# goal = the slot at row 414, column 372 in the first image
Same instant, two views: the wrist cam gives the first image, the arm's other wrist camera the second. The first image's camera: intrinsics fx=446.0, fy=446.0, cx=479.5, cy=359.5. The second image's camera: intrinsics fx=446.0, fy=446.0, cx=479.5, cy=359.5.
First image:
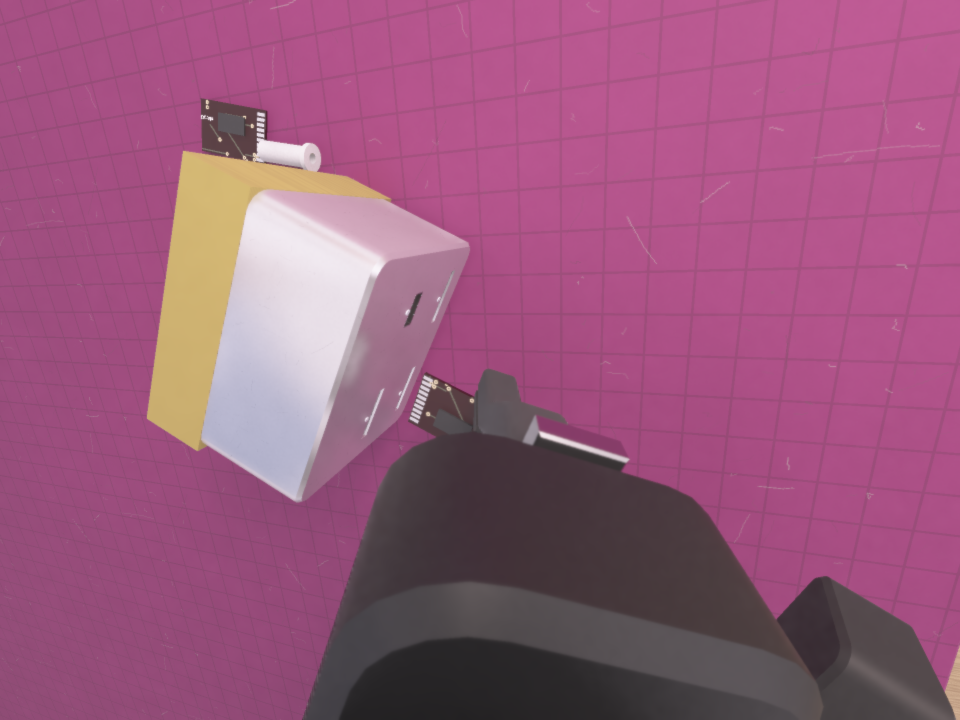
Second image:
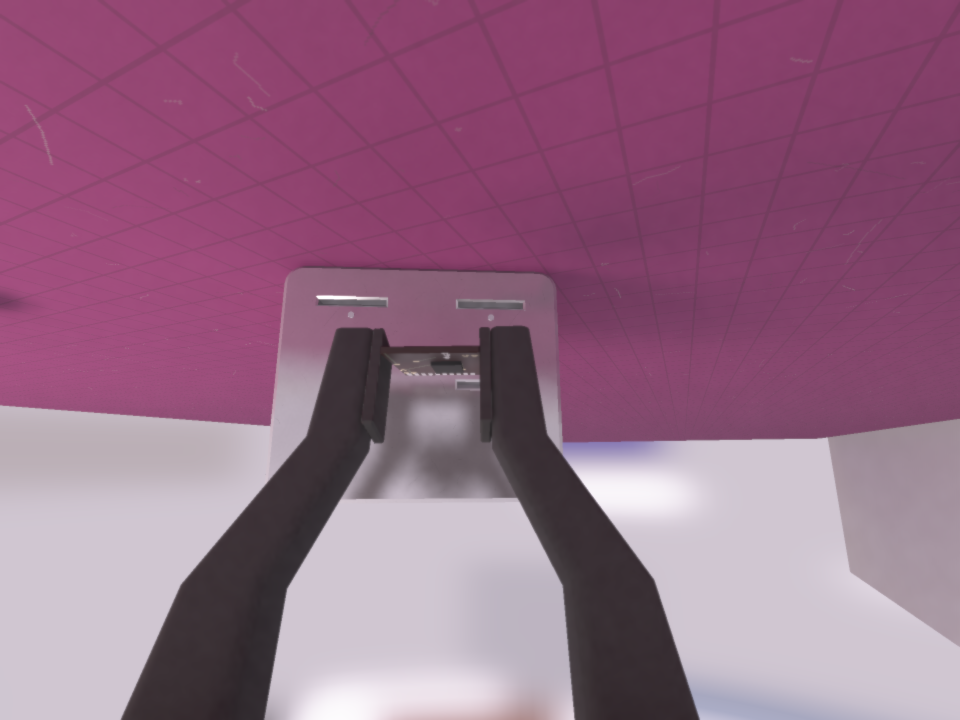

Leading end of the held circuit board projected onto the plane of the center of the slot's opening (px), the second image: [443, 380]
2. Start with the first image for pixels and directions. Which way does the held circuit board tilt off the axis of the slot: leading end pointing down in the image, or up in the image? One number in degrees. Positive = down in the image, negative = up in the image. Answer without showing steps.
2
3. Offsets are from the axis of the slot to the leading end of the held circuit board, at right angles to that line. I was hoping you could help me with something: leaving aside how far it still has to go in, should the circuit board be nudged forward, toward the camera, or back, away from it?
back
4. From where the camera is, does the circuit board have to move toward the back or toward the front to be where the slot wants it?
back
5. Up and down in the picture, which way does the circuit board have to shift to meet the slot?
Down
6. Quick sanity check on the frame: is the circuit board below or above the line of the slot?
Above
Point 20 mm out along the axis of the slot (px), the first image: [417, 440]
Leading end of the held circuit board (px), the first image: [416, 397]
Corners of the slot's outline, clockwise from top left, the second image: [457, 381], [525, 382], [525, 388], [457, 388]
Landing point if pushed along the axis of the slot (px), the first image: [387, 380]
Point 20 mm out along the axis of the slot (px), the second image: [497, 373]
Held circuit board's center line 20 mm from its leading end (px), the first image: [464, 422]
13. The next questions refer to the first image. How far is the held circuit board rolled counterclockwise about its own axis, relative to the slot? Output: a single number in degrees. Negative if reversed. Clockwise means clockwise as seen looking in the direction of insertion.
1
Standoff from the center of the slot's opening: 12.8 mm
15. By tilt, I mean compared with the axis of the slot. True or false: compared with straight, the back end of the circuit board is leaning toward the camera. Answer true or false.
true
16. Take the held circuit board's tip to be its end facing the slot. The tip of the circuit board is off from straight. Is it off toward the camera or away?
away
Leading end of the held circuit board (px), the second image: [442, 372]
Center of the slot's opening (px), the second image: [491, 385]
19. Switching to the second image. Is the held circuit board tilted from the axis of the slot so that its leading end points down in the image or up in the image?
Up
